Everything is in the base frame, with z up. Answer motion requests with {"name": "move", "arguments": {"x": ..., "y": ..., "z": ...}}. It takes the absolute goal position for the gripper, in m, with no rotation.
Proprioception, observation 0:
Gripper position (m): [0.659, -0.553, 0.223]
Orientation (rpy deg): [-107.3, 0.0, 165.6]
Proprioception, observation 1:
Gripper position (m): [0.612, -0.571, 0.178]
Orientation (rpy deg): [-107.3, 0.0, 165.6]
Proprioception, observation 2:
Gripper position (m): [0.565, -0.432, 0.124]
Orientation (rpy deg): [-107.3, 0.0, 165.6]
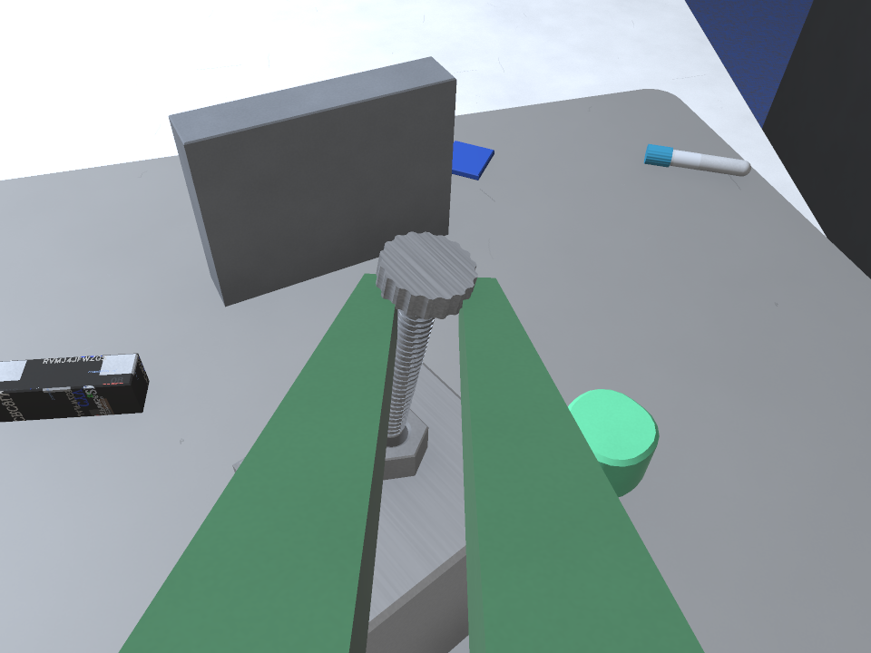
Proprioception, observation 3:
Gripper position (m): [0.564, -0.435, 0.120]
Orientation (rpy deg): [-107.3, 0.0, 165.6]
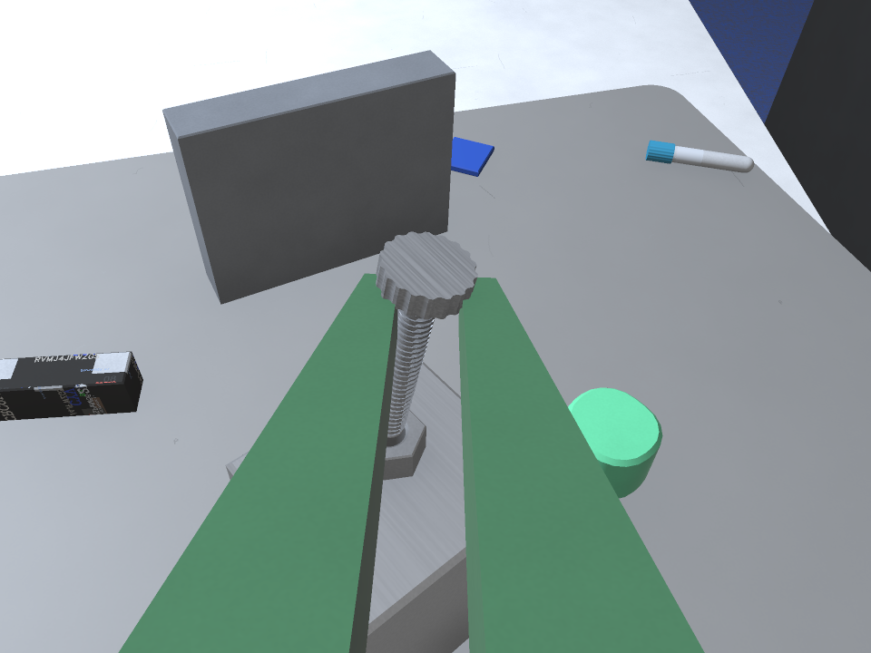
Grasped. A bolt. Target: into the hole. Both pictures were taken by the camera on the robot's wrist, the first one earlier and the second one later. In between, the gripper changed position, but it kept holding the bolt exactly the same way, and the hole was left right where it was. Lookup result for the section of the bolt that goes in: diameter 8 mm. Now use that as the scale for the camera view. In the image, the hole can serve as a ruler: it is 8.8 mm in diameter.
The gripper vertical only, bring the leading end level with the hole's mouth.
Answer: {"name": "move", "arguments": {"x": 0.564, "y": -0.435, "z": 0.112}}
